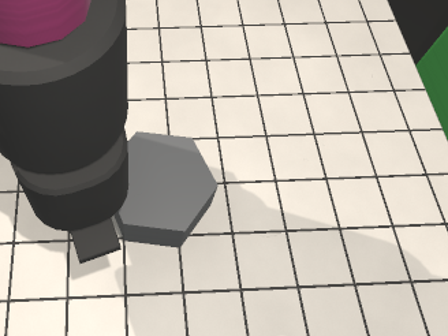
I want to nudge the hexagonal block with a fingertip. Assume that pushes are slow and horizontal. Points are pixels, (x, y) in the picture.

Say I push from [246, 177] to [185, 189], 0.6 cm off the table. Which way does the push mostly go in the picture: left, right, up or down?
left

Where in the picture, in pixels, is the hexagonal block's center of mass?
[158, 189]

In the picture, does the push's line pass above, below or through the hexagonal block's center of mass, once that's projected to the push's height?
Through it

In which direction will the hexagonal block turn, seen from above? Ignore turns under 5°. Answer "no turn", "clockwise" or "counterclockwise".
no turn
